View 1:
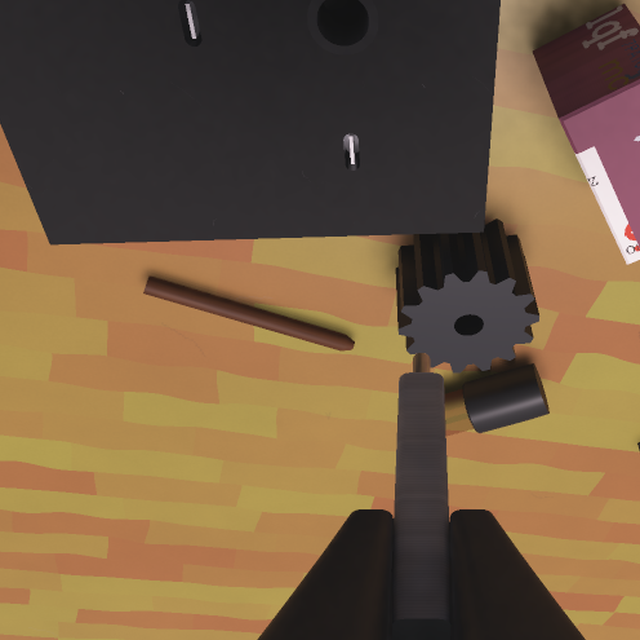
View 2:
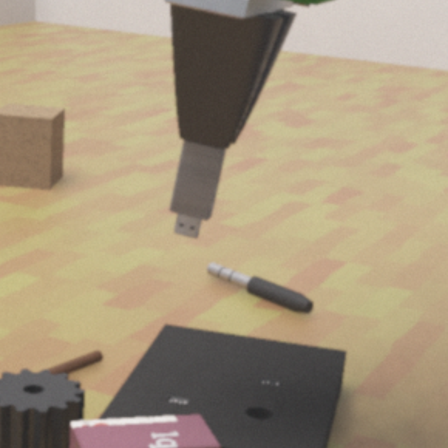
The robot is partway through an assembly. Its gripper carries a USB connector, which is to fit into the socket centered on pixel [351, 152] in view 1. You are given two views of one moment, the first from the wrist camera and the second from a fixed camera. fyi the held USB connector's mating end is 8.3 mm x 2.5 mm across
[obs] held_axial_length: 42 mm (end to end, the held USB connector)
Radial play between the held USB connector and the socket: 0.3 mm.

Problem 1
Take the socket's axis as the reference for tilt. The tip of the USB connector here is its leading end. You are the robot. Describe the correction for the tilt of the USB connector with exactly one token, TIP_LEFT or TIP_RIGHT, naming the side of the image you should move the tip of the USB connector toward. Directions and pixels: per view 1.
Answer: TIP_LEFT
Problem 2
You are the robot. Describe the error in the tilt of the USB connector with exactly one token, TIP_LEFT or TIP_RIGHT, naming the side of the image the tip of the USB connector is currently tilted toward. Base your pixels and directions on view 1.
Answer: TIP_RIGHT
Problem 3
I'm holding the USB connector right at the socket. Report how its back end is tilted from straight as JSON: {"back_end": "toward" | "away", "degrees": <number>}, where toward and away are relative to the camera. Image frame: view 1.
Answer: {"back_end": "toward", "degrees": 7}
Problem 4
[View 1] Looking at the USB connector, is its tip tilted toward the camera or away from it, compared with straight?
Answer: away
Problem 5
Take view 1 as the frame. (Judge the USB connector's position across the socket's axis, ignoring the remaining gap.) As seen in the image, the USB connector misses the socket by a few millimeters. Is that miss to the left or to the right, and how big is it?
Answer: To the right, 11.4 mm
